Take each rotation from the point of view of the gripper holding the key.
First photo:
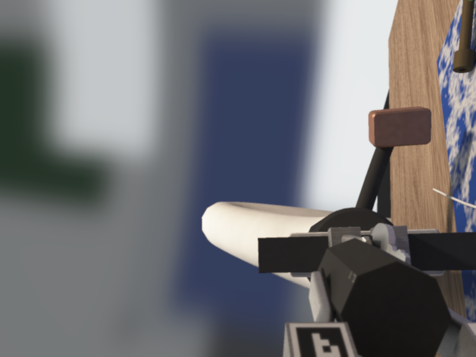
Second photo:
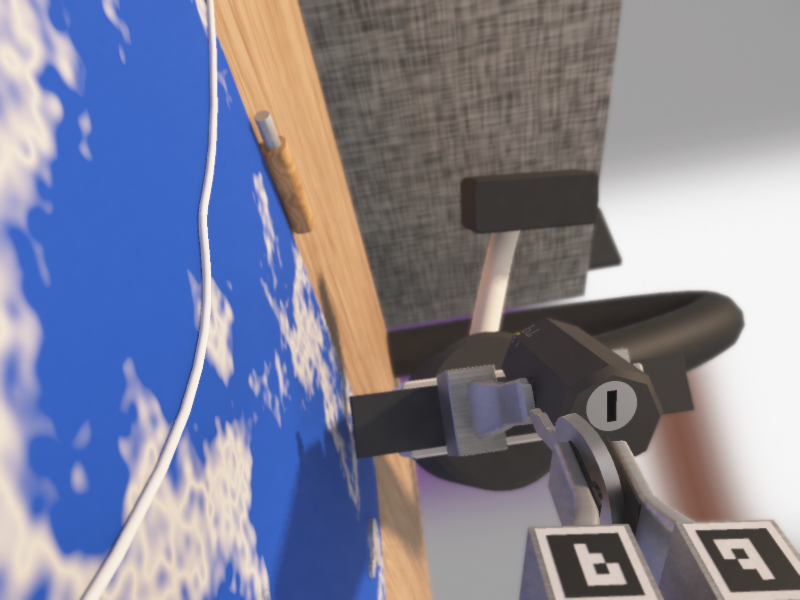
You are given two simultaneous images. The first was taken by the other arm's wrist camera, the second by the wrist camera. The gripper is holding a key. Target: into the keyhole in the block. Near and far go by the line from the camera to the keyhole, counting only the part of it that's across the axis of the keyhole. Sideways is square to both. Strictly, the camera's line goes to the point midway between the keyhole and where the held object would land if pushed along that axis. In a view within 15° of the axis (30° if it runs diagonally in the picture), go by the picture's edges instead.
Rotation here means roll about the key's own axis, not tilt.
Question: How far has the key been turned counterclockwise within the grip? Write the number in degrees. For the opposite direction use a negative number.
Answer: 14
